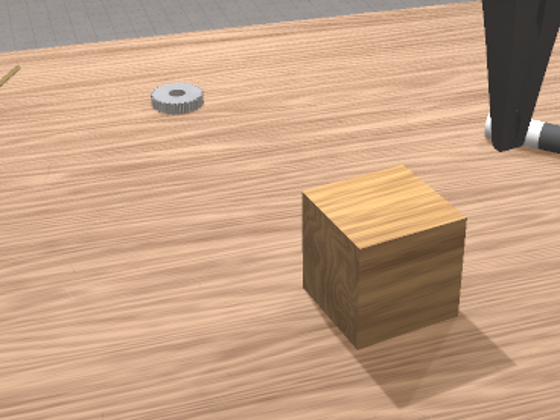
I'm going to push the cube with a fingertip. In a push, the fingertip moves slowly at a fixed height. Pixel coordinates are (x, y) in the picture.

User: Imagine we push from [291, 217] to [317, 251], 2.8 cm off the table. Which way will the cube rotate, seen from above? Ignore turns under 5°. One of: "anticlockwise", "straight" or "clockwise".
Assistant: anticlockwise
